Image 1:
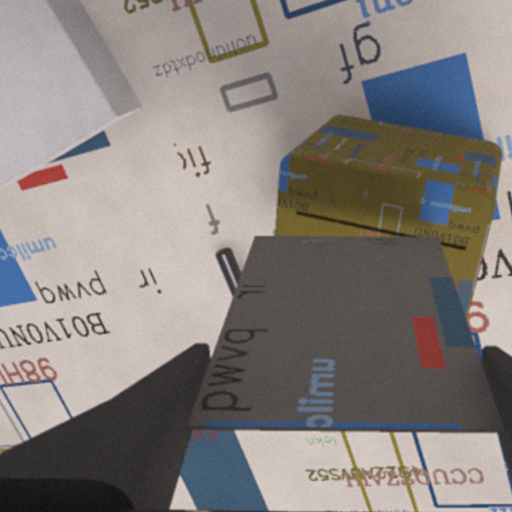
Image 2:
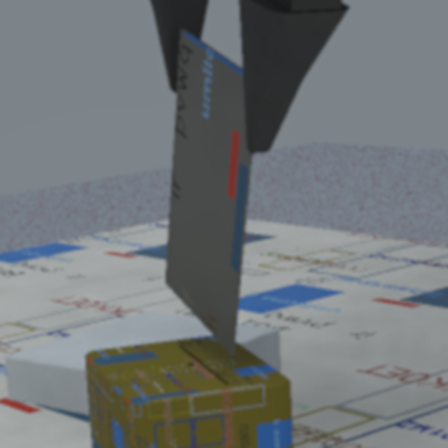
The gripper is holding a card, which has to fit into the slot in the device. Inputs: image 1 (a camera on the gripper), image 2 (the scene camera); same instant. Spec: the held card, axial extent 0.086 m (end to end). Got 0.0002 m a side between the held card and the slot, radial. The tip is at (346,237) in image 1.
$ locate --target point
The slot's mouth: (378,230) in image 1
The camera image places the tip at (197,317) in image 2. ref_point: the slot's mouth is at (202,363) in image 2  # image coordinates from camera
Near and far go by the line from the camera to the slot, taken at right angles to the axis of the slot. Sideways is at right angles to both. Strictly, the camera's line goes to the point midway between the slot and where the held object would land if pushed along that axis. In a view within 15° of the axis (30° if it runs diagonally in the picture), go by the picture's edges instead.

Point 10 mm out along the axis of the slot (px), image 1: (371,243)
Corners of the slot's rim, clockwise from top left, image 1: (299,211), (462,246), (461,250), (299,215)
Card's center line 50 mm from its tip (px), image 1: (345,323)
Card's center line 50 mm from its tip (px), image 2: (209,169)
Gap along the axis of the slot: 1.30 cm
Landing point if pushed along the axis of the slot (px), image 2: (200,357)
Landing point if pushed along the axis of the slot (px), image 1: (356,221)

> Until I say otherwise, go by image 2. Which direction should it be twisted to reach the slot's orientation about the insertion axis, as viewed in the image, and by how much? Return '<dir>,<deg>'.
clockwise,6.6

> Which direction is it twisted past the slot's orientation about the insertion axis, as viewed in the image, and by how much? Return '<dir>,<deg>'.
counterclockwise,6.6

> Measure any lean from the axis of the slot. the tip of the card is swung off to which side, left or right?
left

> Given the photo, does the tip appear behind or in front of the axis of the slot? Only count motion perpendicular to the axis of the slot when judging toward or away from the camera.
Behind

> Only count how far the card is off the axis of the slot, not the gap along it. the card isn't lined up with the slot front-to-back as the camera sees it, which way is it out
back, away from the camera

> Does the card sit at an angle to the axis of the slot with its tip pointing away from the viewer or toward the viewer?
Away

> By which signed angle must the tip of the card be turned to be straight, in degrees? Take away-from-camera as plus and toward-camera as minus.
-13.0°

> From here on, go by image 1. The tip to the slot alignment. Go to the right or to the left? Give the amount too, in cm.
Right, 0.73 cm

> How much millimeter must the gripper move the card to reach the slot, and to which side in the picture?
7.3 mm to the right
